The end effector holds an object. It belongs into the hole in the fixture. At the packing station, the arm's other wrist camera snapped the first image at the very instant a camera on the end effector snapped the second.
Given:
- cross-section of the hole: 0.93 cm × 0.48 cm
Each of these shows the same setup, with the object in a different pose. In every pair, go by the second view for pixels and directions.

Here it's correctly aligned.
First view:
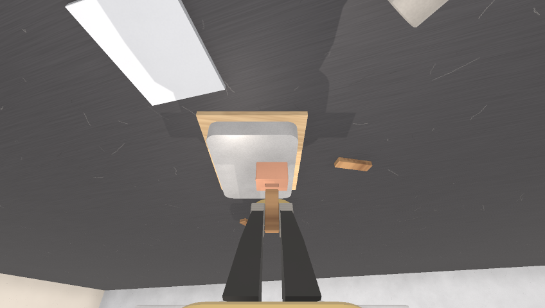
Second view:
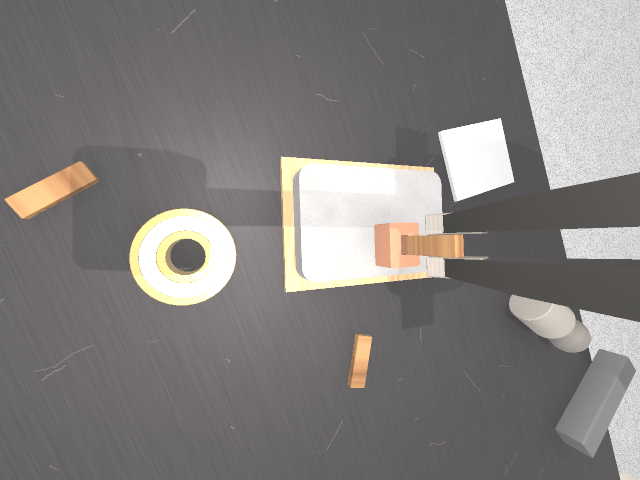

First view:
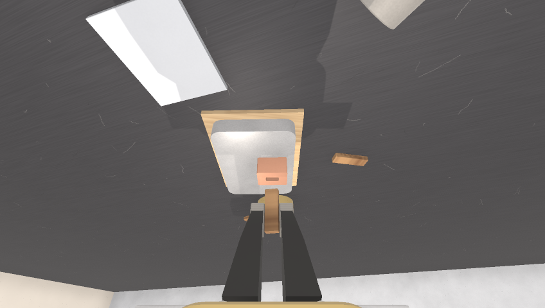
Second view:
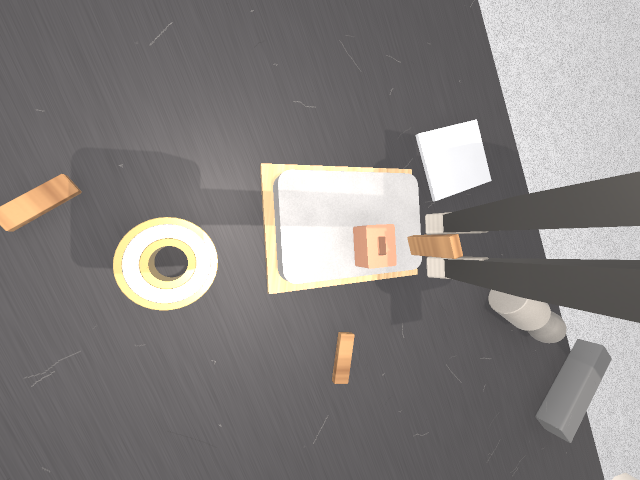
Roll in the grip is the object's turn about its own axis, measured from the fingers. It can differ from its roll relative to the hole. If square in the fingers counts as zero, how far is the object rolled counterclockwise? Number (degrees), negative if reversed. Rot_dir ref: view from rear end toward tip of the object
13
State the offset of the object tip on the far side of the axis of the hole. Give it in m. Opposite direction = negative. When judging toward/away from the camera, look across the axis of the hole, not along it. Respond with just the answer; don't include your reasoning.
0.0078
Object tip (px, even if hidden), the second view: [412, 244]
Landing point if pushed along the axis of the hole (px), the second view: [394, 244]
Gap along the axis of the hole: 0.0129 m

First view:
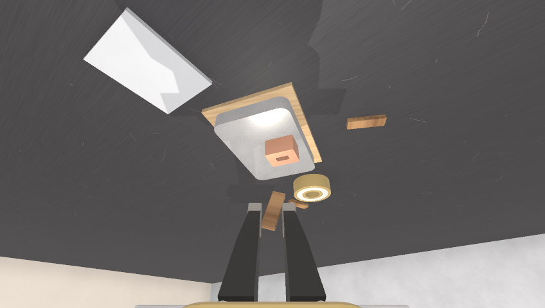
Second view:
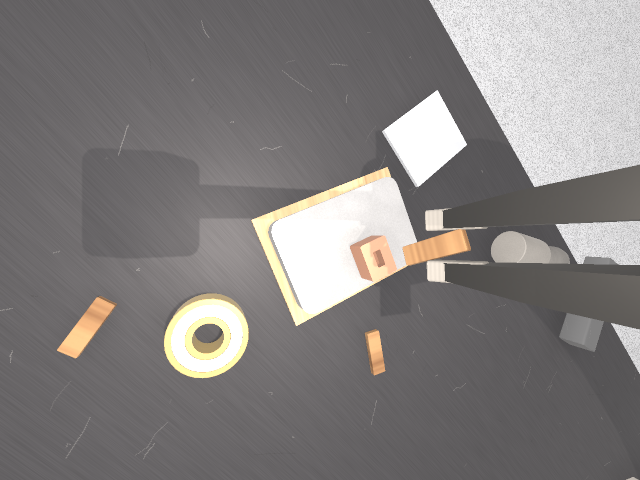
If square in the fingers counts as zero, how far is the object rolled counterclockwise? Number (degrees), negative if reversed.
-2
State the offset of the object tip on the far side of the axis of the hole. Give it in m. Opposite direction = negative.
-0.0029
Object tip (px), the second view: [406, 256]
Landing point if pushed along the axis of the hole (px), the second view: [375, 253]
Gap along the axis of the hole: 0.0270 m

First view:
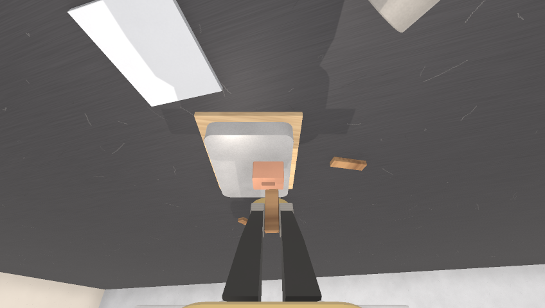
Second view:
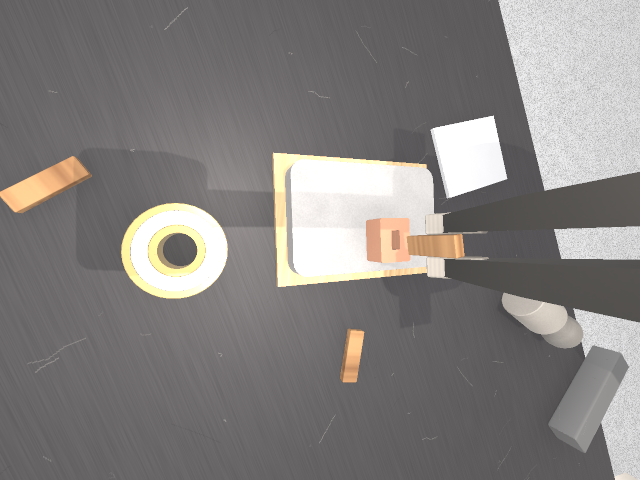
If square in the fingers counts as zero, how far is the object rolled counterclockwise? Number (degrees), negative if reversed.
6
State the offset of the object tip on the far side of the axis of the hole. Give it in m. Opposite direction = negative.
0.0033
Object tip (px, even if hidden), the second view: [410, 245]
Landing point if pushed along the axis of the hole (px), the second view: [401, 244]
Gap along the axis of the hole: 0.0066 m

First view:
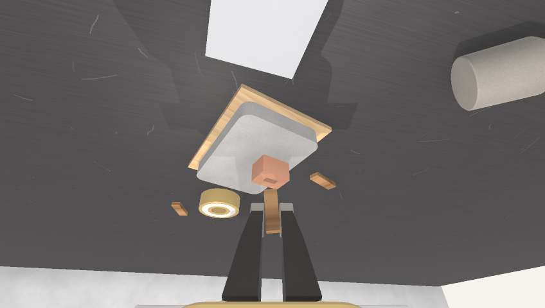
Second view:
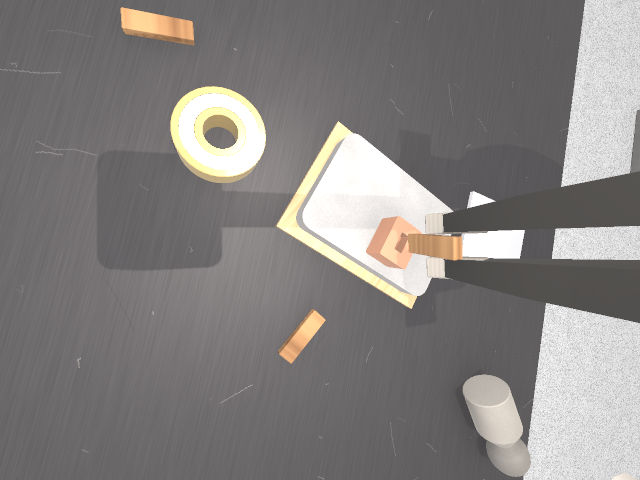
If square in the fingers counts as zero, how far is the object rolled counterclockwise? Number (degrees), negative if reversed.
2
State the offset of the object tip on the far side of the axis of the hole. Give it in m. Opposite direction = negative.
0.0000
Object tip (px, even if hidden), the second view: [411, 242]
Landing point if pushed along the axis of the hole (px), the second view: [401, 242]
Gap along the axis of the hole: 0.0070 m
